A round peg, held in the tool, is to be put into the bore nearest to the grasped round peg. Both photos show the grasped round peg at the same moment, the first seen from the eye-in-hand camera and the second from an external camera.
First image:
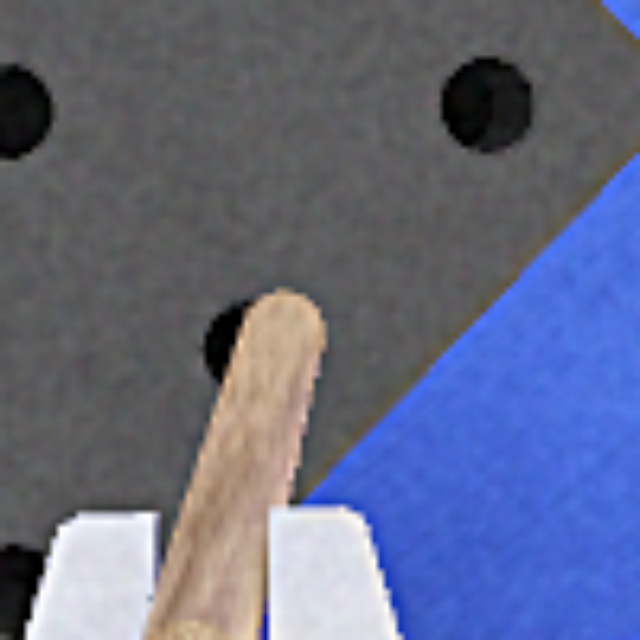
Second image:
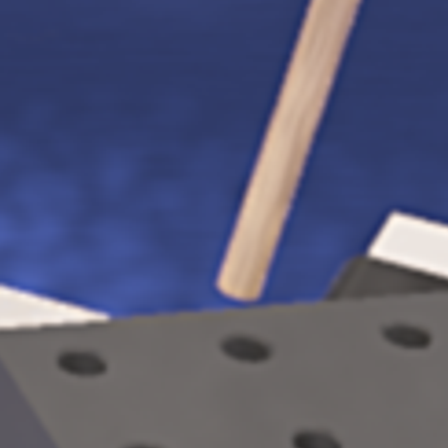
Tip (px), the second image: [237, 289]

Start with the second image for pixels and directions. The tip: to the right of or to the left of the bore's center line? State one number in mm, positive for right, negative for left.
-2

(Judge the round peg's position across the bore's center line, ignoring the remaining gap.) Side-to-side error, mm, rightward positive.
-2 mm
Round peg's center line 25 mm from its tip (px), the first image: [250, 451]
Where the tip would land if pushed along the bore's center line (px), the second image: [228, 349]
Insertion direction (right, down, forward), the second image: [-0.07, 0.90, 0.43]

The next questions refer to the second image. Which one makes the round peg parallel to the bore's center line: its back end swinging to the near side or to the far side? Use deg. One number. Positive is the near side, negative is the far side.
7
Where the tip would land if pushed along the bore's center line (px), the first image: [277, 322]

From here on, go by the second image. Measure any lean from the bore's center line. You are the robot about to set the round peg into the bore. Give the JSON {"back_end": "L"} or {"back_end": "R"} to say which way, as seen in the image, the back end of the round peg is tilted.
{"back_end": "R"}
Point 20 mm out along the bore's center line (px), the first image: [264, 377]
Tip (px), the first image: [283, 331]
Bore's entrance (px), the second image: [246, 347]
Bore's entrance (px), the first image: [251, 349]
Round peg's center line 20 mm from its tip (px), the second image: [291, 132]
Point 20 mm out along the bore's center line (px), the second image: [270, 194]

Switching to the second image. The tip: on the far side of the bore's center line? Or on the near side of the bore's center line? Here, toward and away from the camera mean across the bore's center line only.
Near side

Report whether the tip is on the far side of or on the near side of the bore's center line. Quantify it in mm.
1 mm to the near side

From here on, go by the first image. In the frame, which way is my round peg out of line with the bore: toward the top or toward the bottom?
top

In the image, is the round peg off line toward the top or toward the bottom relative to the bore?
Toward the top
